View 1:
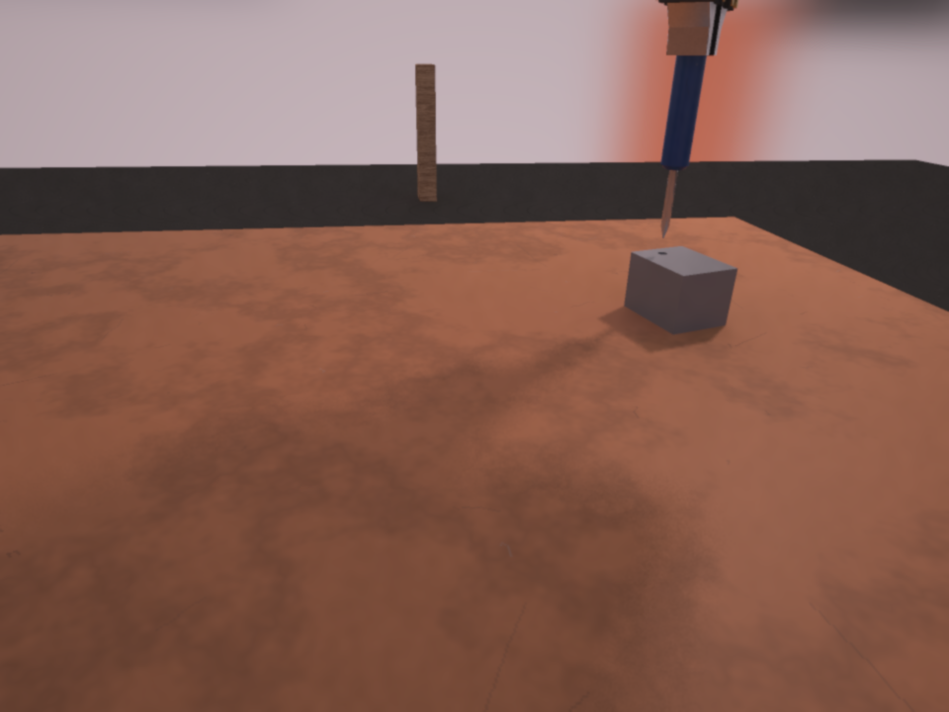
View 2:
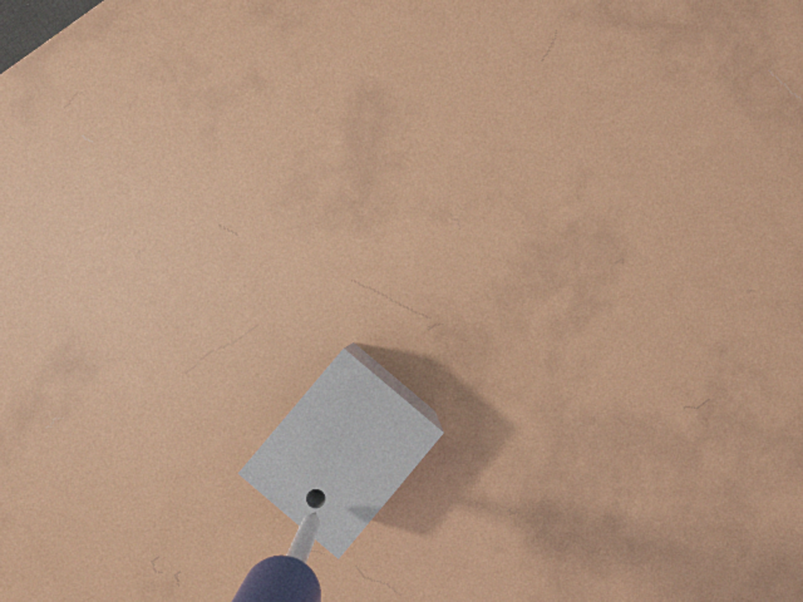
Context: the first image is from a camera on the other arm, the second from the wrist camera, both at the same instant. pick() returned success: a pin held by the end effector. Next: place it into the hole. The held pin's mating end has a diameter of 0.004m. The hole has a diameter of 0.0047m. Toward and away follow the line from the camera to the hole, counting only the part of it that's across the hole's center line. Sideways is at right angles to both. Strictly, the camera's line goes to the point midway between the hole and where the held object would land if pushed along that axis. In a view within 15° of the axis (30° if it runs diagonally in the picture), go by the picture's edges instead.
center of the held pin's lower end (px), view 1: (663, 238)
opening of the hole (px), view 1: (662, 253)
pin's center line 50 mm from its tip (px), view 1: (680, 129)
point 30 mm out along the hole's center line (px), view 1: (672, 191)
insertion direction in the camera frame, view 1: [-0.02, 0.90, 0.44]
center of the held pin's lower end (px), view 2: (315, 513)
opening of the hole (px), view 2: (315, 498)
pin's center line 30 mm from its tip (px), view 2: (287, 580)
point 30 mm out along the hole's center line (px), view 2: (290, 555)
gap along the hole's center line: 7.8 mm
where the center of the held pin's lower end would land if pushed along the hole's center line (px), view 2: (320, 501)
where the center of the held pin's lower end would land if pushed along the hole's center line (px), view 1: (660, 253)

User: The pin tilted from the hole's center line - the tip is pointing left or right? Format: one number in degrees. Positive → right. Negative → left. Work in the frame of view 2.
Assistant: 0

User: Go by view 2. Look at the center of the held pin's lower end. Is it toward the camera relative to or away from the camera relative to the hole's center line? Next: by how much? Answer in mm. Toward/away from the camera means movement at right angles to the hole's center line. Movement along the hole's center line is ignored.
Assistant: away, 0.2 mm

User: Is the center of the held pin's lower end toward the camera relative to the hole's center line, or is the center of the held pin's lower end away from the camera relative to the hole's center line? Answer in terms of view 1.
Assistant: toward

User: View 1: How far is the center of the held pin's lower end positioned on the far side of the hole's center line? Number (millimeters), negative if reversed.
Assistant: -0.9
